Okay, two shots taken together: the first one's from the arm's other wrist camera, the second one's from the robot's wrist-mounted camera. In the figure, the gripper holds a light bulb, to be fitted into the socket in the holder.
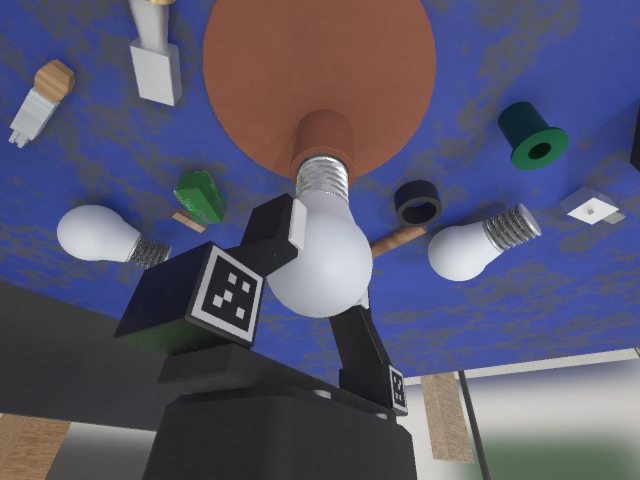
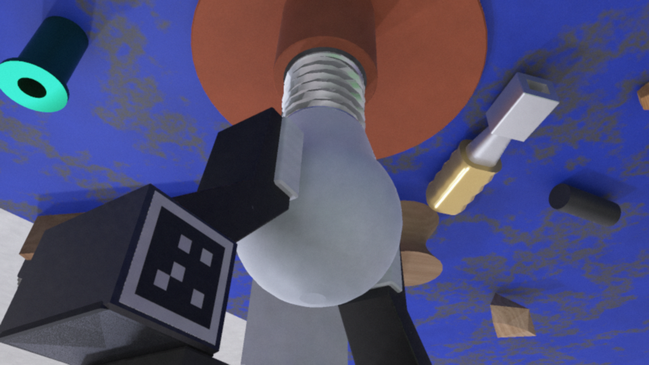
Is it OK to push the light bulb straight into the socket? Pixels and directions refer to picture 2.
Yes. It's lined up and straight, so push it straight in.
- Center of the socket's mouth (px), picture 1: (322, 175)
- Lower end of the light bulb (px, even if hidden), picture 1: (322, 175)
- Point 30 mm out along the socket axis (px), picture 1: (320, 219)
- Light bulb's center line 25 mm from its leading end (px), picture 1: (321, 211)
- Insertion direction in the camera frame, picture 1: [0.04, -0.79, 0.62]
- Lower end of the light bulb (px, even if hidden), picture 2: (325, 82)
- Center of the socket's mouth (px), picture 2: (325, 81)
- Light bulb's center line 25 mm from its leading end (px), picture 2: (321, 138)
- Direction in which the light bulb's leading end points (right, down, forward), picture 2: [0.04, -0.79, 0.62]
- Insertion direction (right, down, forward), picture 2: [0.04, -0.79, 0.62]
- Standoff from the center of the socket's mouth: 0.2 mm
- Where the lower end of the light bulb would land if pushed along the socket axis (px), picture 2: (325, 81)
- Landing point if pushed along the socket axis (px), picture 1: (322, 175)
